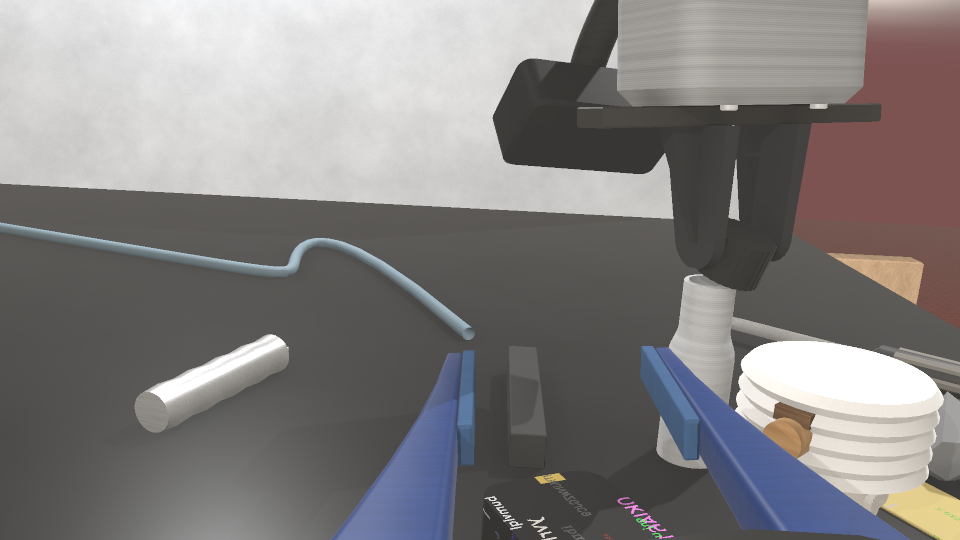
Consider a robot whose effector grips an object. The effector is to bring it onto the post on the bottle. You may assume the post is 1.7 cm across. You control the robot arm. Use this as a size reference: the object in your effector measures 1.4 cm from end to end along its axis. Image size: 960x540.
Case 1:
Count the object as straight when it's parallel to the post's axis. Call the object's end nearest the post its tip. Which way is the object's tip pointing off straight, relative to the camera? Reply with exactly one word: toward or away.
away

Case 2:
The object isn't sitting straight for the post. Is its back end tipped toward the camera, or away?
Toward

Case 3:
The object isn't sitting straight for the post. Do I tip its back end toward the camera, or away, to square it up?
Away

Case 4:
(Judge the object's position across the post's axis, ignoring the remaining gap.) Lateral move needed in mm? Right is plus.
-4.0 mm

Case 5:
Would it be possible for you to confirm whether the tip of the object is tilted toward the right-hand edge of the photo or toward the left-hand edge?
It is tilted toward the left-hand edge.

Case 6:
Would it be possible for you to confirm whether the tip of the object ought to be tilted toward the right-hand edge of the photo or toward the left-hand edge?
It ought to be tilted toward the right-hand edge.

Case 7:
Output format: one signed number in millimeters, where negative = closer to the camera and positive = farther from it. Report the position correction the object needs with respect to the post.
3.4

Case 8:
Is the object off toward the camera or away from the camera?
toward the camera
